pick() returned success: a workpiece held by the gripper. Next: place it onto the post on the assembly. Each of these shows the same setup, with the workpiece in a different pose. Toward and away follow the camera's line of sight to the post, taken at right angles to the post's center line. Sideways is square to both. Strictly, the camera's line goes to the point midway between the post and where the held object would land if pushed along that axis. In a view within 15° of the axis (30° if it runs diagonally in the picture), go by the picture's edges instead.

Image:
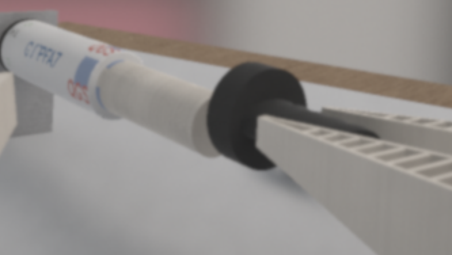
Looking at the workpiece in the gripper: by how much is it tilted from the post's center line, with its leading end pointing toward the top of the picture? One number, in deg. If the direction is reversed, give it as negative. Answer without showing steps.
0.0

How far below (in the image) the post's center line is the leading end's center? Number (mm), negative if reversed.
-8.0

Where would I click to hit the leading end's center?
[245, 110]

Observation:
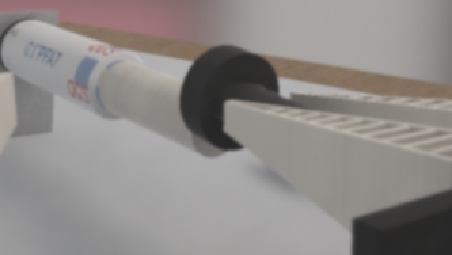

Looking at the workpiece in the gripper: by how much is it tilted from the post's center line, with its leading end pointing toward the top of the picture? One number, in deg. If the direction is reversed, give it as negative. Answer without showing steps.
+4.1

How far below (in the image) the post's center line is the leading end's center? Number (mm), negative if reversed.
-10.6

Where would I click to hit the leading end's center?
[219, 91]

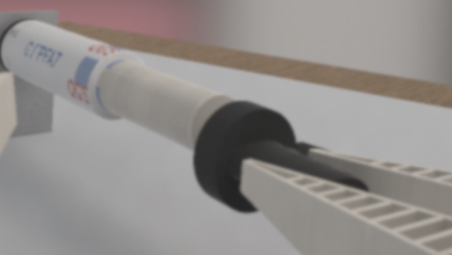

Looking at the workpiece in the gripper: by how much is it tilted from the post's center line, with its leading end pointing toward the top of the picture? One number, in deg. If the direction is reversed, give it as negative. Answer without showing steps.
+0.8

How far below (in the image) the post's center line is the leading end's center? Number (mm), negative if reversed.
+4.7

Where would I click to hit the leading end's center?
[234, 150]

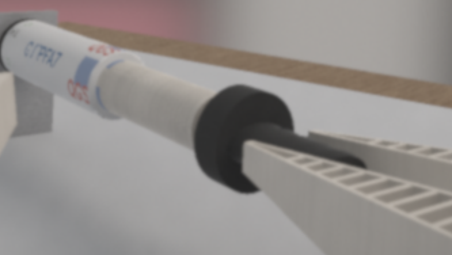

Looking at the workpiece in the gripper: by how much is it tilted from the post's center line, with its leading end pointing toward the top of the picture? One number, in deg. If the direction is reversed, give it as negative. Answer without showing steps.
0.0

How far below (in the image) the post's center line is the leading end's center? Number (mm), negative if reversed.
0.0

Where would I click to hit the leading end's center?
[233, 133]

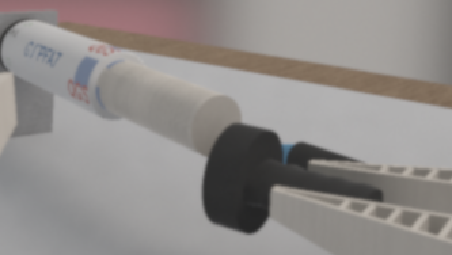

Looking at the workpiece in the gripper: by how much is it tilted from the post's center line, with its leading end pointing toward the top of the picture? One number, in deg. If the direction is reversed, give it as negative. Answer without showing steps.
-8.3

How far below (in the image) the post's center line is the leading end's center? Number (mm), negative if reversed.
+11.8

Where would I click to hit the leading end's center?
[228, 172]

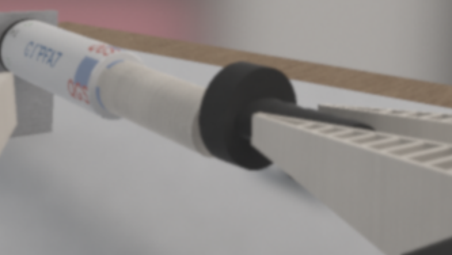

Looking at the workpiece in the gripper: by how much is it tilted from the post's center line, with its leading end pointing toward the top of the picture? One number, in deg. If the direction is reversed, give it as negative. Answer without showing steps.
-3.1

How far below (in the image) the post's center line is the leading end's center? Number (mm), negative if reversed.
-6.7

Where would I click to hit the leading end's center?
[236, 111]
